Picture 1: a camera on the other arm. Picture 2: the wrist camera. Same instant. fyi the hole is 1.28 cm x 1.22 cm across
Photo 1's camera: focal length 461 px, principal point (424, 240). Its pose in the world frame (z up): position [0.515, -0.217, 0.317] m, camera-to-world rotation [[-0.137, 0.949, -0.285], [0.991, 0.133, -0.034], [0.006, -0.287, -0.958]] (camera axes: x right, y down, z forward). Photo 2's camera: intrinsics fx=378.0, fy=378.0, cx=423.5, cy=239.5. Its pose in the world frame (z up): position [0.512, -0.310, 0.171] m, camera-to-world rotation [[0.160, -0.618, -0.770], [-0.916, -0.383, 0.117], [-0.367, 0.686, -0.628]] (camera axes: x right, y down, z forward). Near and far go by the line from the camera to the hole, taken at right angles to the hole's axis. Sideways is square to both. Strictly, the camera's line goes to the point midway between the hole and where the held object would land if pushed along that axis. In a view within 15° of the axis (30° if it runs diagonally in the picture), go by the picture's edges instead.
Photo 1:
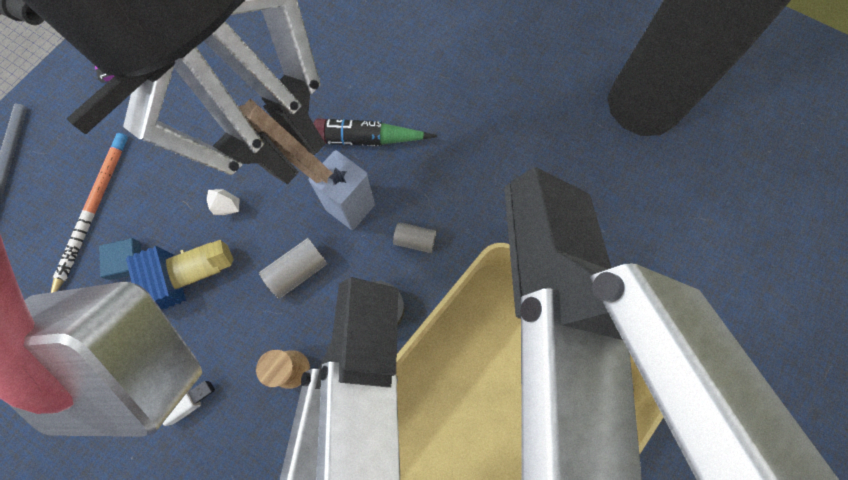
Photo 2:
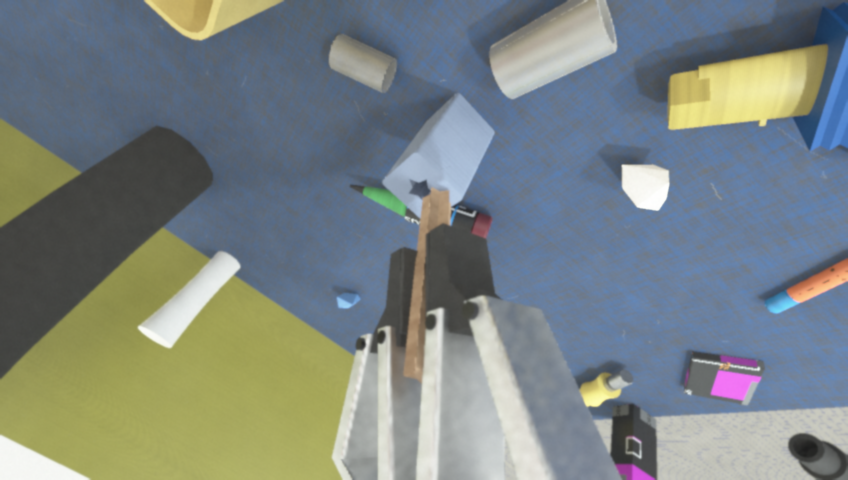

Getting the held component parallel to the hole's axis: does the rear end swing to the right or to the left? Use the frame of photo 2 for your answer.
left
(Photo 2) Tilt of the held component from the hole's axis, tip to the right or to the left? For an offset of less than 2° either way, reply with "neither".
left
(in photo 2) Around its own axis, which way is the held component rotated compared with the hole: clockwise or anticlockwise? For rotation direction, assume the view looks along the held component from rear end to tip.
clockwise
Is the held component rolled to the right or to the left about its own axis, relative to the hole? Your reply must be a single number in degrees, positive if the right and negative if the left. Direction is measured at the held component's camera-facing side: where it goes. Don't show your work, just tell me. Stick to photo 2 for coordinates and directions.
25
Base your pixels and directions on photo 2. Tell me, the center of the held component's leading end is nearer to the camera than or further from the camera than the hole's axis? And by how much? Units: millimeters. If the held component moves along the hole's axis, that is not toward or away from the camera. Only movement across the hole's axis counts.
3.2 mm nearer
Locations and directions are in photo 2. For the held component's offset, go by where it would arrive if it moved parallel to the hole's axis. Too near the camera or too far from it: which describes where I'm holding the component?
Too near the camera.
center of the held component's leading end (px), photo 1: (323, 176)
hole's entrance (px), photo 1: (337, 176)
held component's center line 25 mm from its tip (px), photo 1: (301, 156)
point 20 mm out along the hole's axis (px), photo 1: (331, 161)
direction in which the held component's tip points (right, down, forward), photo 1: [0.29, 0.30, 0.91]
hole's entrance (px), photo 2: (420, 190)
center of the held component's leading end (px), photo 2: (437, 197)
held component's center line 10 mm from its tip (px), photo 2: (436, 214)
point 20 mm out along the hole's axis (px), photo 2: (401, 222)
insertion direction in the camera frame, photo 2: [0.37, -0.69, 0.63]
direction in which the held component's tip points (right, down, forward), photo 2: [0.07, -0.76, 0.65]
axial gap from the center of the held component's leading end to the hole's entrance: 1.7 mm
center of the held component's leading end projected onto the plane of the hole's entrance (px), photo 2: (439, 194)
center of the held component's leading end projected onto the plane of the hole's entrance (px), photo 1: (324, 177)
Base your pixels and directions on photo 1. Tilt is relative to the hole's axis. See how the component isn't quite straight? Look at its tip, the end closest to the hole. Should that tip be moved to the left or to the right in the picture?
Left
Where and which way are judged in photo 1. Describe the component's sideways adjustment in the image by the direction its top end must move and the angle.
Right, 15°
